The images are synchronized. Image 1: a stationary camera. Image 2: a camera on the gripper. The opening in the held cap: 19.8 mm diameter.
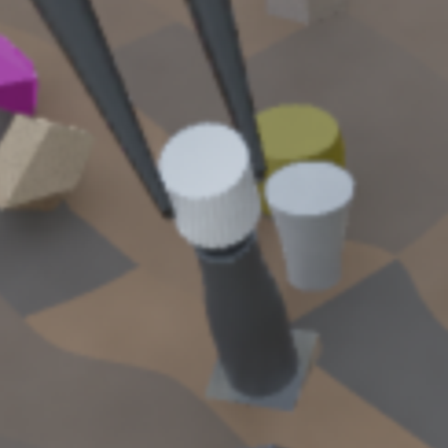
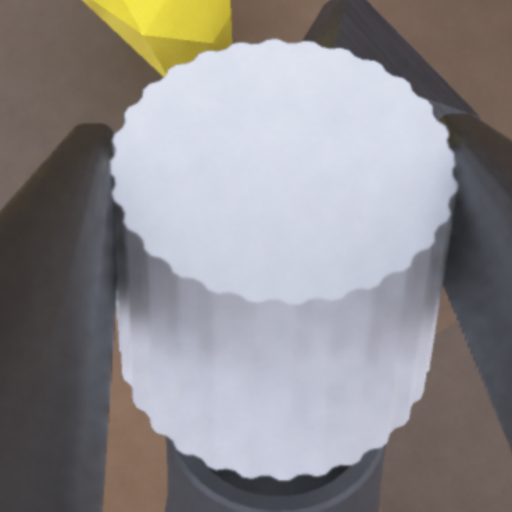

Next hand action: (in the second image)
It's lined up and straight, so slide it straight on.

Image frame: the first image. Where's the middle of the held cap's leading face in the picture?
(218, 211)

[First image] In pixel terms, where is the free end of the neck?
(223, 235)

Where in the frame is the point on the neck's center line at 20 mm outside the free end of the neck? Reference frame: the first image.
(210, 190)

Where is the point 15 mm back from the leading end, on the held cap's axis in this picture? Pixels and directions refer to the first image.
(207, 177)

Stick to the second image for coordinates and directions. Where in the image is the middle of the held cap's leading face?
(274, 341)

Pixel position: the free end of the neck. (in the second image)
(276, 414)

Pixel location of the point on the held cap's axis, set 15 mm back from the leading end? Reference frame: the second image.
(280, 222)

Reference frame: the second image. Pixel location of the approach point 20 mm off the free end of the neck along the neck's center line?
(283, 267)

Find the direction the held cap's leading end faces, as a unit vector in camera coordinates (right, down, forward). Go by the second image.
[-0.02, 0.73, 0.68]

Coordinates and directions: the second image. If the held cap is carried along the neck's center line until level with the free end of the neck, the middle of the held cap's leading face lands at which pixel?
(271, 415)

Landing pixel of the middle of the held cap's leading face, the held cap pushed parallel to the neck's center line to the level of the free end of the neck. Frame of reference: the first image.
(224, 234)

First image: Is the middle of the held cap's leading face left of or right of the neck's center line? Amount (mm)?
0.4 mm right

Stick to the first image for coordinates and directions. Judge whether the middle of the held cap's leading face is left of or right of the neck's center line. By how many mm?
0.4 mm right
